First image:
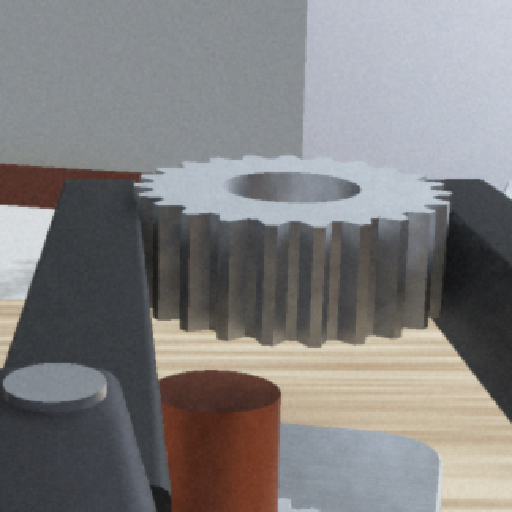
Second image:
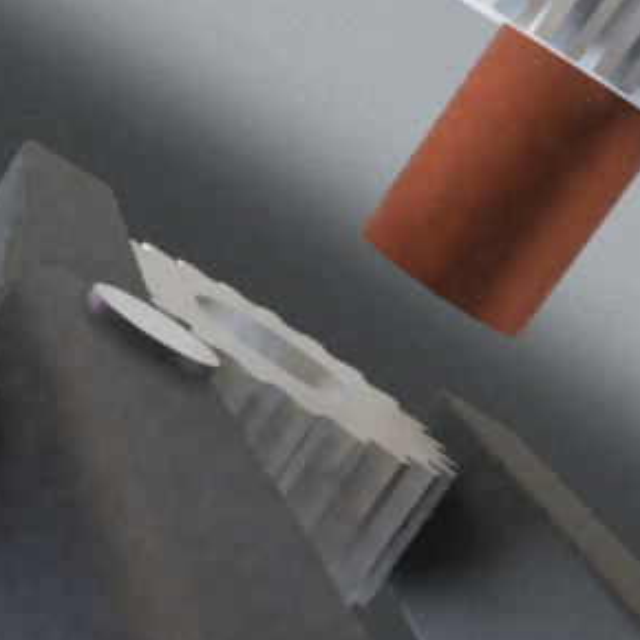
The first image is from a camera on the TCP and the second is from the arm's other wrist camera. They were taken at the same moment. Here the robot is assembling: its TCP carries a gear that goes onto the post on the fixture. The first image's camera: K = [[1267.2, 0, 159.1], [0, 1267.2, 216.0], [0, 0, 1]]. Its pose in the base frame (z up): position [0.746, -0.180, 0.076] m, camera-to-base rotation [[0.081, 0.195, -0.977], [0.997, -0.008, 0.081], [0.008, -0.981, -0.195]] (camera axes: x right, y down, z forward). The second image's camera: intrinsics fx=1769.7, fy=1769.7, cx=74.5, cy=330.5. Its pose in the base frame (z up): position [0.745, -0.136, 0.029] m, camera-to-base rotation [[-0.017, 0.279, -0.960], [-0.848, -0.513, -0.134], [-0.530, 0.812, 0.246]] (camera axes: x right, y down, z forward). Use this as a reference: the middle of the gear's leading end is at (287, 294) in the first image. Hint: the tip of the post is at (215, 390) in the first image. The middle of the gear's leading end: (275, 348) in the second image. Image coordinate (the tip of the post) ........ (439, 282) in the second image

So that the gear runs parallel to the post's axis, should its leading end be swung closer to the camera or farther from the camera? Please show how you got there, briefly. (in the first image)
Leading end at (287, 294)
10 mm back along its center line: (291, 176)
If it were straight, that would be at (290, 175)
The difference has a component of 1.0 px closer to the camera
At about 2.03 px/mm, that's 1.0 / 2.03 = 0.5 mm
Its tail end leans asin(0.5 / 10) = 3° that way, so its leading end points farther from the camera
Final answer: Closer
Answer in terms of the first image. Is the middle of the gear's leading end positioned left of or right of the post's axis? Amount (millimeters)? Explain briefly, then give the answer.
Leading end at (287, 294), post at (215, 390)
Gap along the axis ≈ 8.3 mm
Pushed straight on, it lands at (284, 390)
Its miss has a component of 69.3 px right
Scale that way ≈ 11.93 px/mm
Offset = 69.3 / 11.93 = 5.8 mm
Final answer: 5.8 mm right
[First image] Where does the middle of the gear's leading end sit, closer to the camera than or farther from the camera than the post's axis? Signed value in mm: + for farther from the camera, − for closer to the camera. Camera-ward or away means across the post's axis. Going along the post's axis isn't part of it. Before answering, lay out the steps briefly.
The first image: leading end at (287, 294), post at (215, 390)
The second image: leading end at (275, 348), post at (439, 282)
Let g be the gap along the axis, d the offset away from the first image's camera, and s the offset to the right in the first image
s ≈ 5.8 mm
In the first image it looks 8.0 mm out along the axis: 0.95 g + 0.33 d - 0.01 s = 8.0
In the second image it looks 8.5 mm out along the axis: 0.99 g - 0.1 d + 0.05 s = 8.5
Solving: g = 8.3 mm, d = 0.4 mm
Final answer: 0.4
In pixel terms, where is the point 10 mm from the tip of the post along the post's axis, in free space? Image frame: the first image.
(217, 274)
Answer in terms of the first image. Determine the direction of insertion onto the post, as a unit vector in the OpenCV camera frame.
[-0.01, 0.98, 0.20]
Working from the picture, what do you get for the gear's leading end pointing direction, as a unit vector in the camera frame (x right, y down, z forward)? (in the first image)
[-0.01, 0.97, 0.25]
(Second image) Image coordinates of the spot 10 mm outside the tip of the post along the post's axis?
(341, 420)
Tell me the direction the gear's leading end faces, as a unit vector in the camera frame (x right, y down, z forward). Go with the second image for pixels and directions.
[0.53, -0.83, -0.20]
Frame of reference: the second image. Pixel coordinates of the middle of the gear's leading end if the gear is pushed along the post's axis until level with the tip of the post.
(356, 231)
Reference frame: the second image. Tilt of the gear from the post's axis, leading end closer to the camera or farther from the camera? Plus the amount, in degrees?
3° farther
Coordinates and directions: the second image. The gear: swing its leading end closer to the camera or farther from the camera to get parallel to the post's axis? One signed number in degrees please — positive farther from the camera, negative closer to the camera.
-3
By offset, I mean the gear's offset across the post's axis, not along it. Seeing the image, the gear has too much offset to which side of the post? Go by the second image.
The left
